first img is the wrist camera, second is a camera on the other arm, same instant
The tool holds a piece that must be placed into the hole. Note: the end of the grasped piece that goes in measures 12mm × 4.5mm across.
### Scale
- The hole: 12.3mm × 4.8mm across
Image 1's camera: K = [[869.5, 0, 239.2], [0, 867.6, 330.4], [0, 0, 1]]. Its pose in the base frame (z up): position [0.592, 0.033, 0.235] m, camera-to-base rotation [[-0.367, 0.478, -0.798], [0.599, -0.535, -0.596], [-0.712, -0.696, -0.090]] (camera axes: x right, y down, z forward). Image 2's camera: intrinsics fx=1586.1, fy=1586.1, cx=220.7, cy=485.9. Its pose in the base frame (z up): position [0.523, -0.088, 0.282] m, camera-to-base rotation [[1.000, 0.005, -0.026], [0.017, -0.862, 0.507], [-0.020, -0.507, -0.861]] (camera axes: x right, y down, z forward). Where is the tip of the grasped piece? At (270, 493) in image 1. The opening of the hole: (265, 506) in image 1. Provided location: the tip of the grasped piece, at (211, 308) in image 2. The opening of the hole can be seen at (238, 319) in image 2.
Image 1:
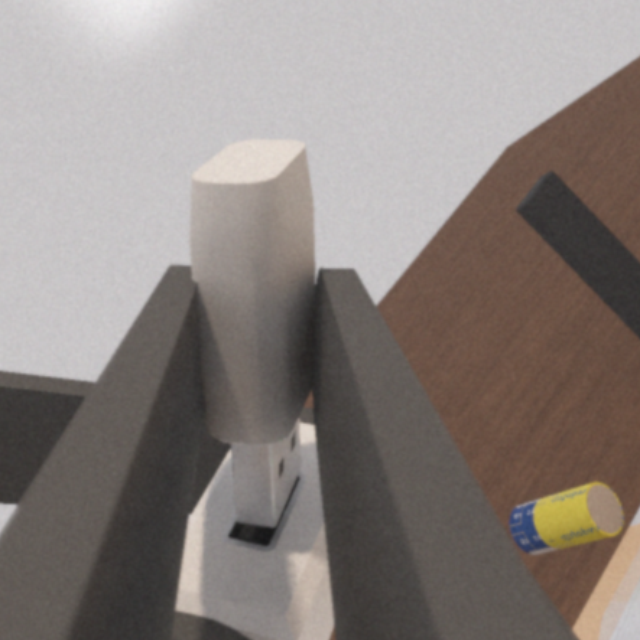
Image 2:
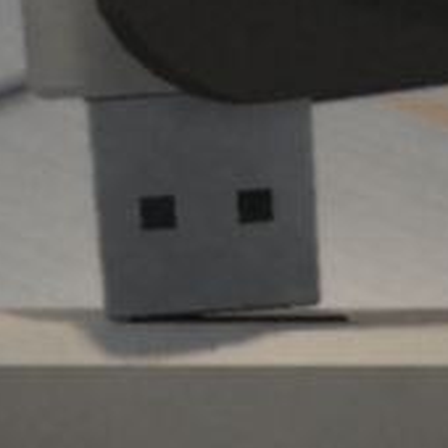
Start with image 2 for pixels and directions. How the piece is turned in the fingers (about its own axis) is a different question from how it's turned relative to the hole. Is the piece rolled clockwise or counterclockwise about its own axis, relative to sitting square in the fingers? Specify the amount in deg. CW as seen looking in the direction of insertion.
clockwise, 16 deg
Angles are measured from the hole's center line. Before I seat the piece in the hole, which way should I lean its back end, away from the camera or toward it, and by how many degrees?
Away from the camera, by 3 degrees.
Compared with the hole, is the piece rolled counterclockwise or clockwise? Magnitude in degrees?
counterclockwise, 3 deg
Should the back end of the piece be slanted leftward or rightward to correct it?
It should be slanted rightward.
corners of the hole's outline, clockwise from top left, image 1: (262, 468), (301, 476), (268, 547), (226, 537)
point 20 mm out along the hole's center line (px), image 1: (262, 356)
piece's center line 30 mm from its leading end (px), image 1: (256, 246)
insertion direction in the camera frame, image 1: [0.03, 0.86, 0.50]
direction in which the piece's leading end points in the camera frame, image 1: [0.06, 0.90, 0.43]
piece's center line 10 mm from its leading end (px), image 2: (199, 126)
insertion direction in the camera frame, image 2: [0.00, 0.98, 0.20]
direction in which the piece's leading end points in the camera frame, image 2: [0.07, 0.96, 0.25]
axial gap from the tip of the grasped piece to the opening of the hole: 1 mm
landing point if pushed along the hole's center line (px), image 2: (211, 319)
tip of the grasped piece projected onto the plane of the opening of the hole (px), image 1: (270, 497)
